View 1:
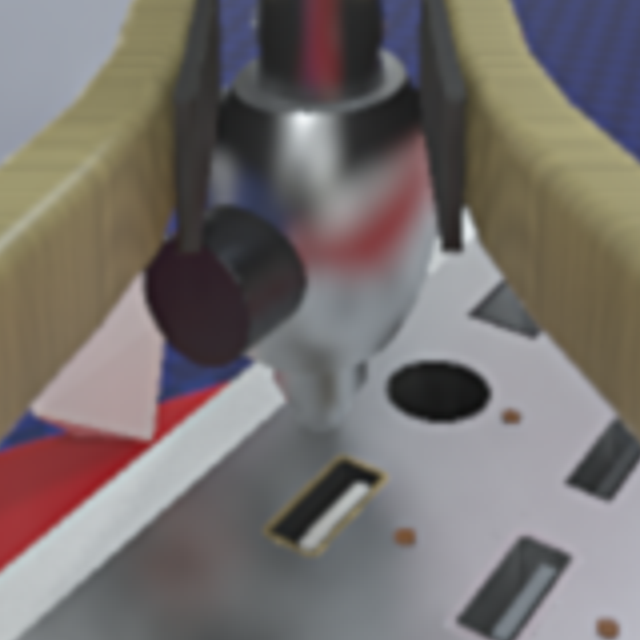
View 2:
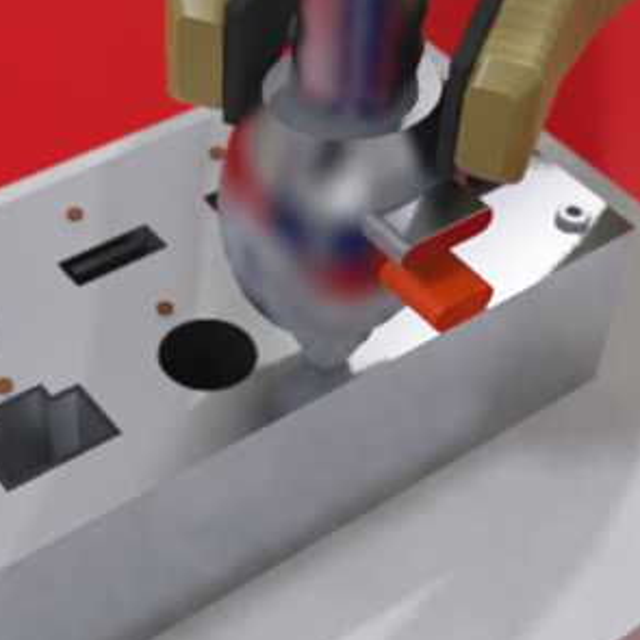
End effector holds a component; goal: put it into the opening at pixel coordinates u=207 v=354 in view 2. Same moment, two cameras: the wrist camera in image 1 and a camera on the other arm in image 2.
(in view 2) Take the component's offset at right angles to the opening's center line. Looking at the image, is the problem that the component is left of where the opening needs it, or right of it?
It's right of it.
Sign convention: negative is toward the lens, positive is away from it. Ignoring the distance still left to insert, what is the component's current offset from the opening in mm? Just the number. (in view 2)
1.0
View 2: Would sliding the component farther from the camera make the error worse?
Yes
